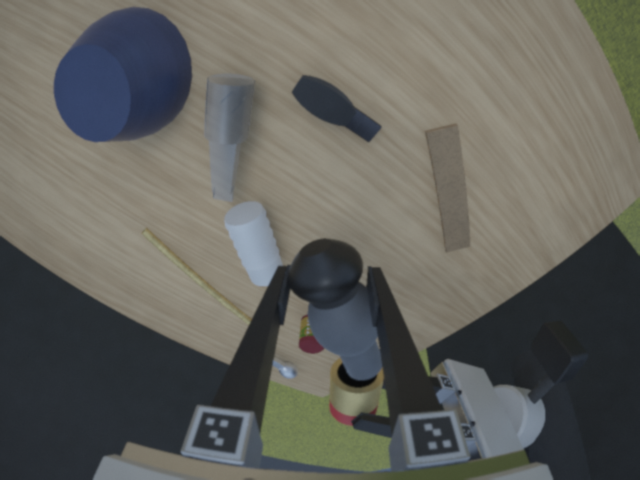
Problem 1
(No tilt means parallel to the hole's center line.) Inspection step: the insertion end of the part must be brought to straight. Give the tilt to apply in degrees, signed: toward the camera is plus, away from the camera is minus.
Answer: 4°

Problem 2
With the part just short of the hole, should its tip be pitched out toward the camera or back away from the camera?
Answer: Out toward the camera

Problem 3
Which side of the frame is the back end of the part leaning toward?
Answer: Left

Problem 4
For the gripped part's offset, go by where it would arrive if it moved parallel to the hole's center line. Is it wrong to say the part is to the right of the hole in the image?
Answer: No

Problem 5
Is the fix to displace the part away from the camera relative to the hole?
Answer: Yes
